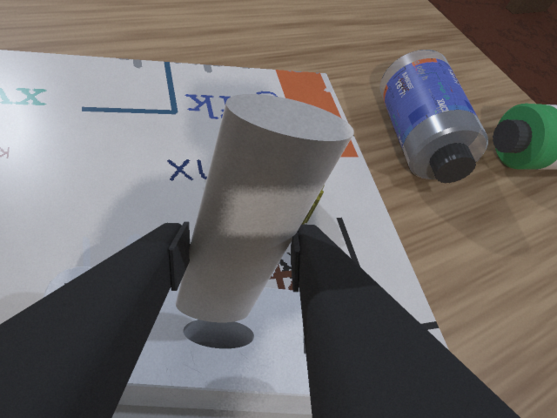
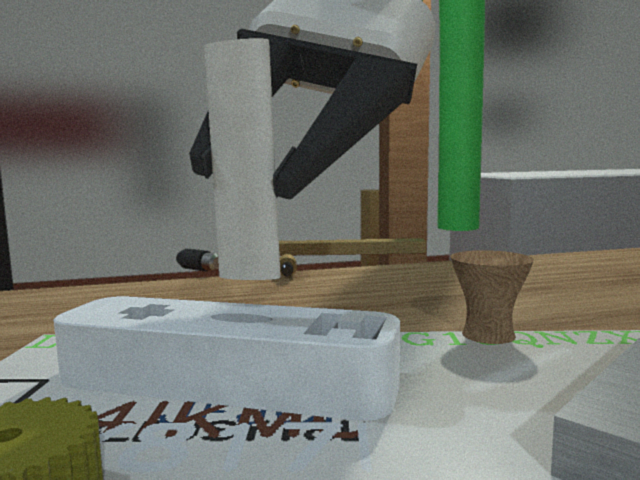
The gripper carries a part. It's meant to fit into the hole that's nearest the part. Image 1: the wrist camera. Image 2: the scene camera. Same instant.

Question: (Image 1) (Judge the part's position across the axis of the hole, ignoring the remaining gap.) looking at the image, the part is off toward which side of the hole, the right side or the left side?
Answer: the left side
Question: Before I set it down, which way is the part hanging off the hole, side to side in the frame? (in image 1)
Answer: Left
